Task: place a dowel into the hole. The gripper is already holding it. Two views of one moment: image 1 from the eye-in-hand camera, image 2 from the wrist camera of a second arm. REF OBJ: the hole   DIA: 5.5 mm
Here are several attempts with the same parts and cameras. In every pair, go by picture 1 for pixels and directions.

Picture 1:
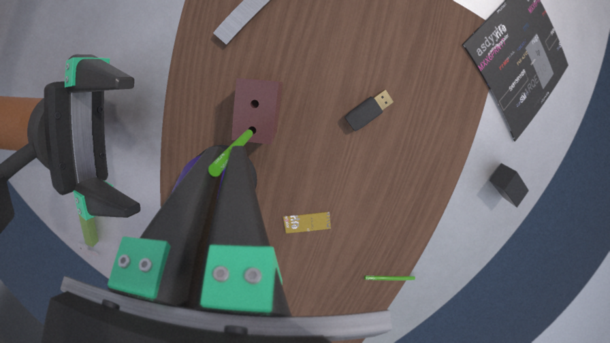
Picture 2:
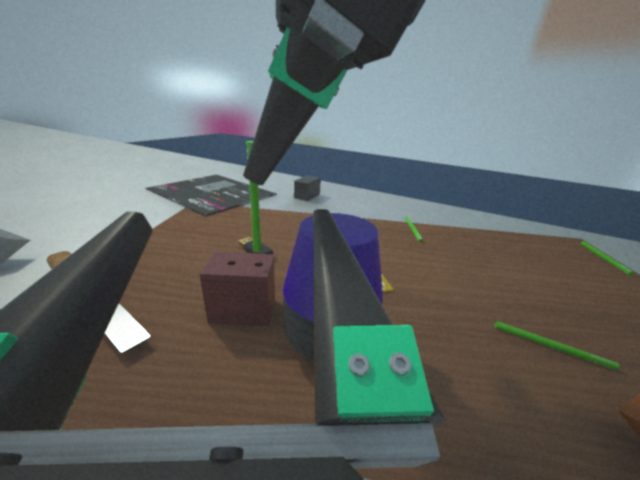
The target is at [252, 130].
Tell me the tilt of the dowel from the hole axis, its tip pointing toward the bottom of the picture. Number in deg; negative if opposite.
0.3

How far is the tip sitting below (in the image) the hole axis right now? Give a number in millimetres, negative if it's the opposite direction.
-0.2

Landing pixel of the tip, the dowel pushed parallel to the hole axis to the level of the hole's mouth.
[252, 130]

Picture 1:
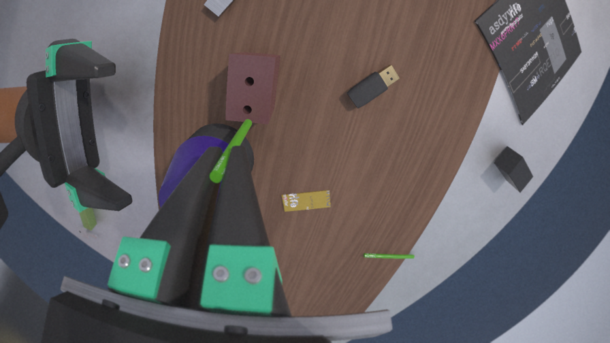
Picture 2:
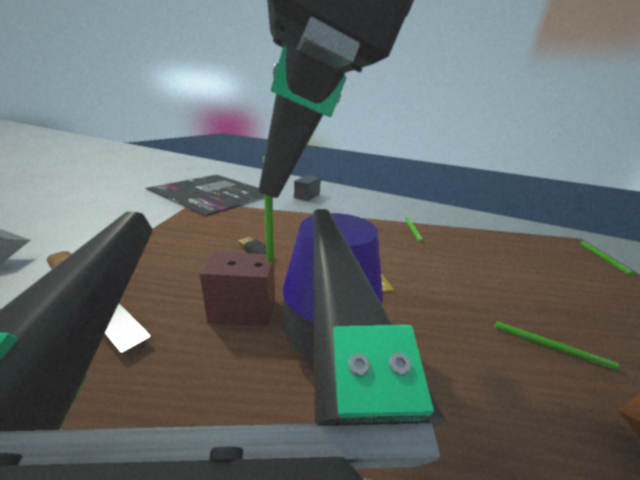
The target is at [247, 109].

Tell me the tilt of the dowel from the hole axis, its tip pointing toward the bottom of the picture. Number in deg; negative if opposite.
0.0

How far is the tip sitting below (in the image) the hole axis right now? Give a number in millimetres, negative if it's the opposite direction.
7.4

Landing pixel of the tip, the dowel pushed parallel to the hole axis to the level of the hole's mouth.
[248, 121]

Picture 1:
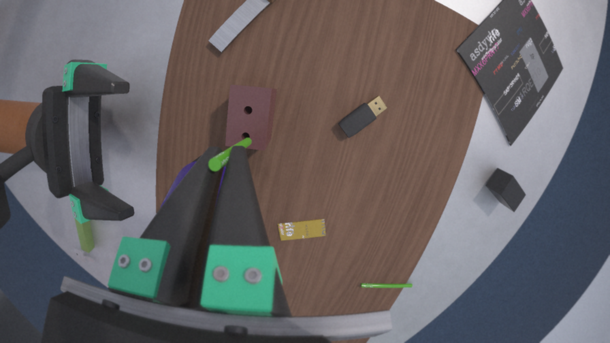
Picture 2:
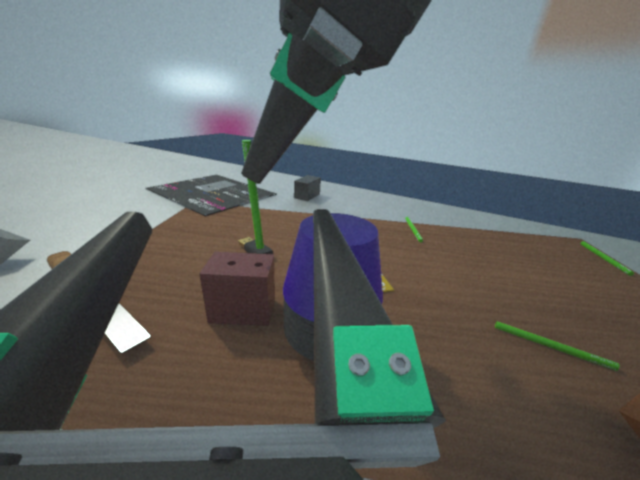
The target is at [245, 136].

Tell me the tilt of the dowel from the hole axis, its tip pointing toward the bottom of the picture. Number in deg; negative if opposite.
4.2

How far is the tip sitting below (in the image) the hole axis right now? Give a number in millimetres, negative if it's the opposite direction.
1.3

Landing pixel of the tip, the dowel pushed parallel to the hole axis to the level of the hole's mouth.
[250, 138]

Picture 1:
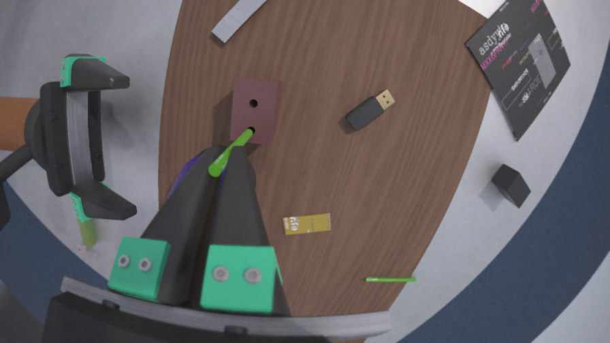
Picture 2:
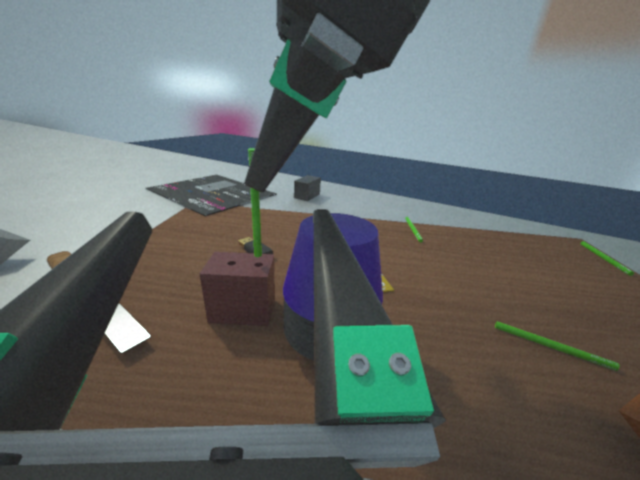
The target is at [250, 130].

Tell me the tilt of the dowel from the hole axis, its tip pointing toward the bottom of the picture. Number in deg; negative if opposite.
0.0

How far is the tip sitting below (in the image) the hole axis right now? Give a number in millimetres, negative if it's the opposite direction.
0.0

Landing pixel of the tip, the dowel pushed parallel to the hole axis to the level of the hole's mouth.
[250, 130]

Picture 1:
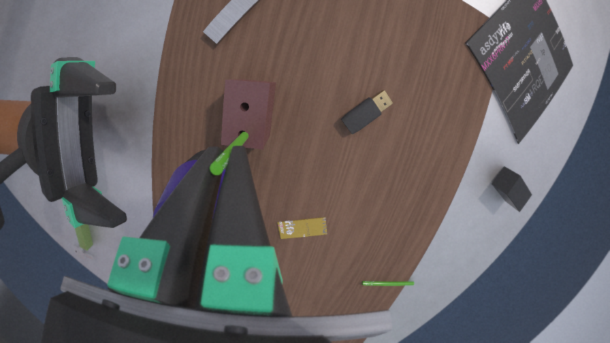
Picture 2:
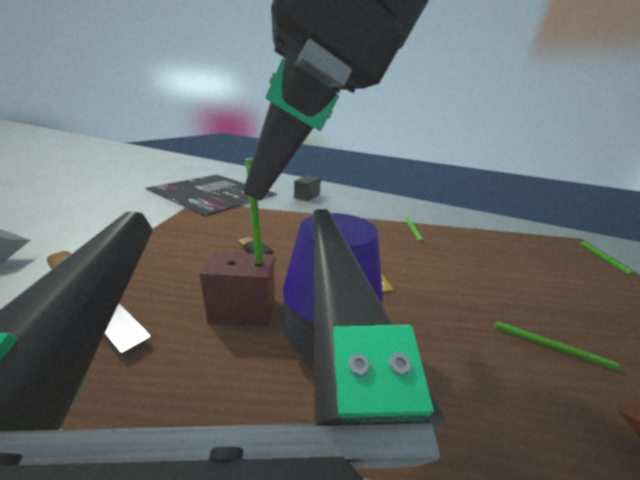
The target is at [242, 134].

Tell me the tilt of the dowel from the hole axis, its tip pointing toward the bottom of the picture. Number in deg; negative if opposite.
2.6

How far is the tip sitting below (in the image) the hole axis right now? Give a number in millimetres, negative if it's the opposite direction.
0.5

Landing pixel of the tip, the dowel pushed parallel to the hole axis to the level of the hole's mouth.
[244, 135]
